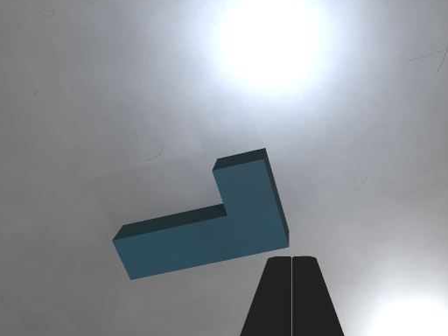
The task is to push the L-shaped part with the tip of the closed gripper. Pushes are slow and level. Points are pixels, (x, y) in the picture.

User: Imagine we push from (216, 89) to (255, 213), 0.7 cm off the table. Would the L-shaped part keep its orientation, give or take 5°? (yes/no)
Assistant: no
